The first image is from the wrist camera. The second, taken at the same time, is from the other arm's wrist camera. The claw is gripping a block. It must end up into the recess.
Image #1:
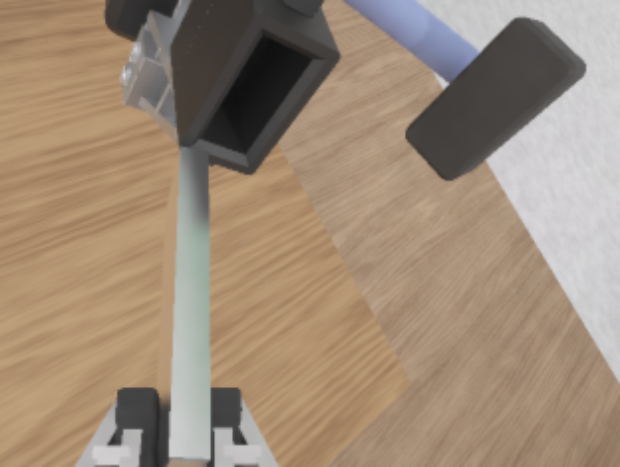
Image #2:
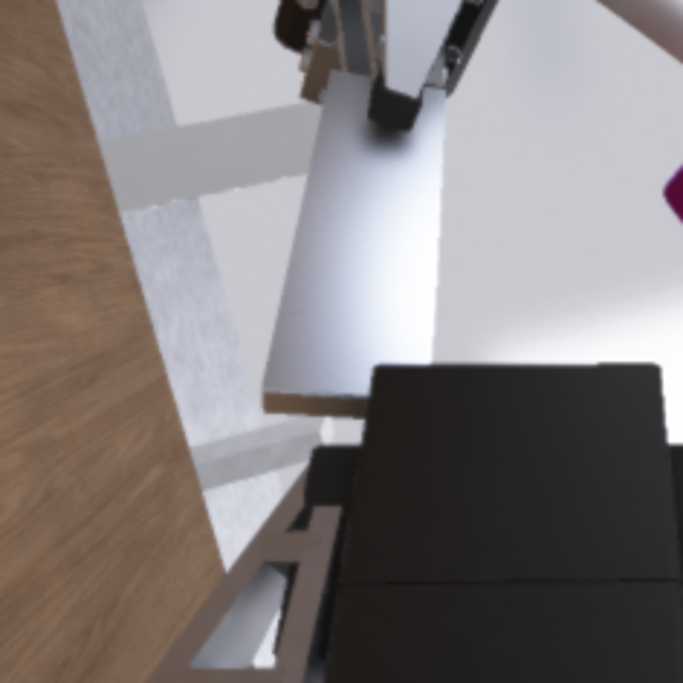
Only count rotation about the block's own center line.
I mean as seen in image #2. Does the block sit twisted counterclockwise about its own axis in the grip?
Yes
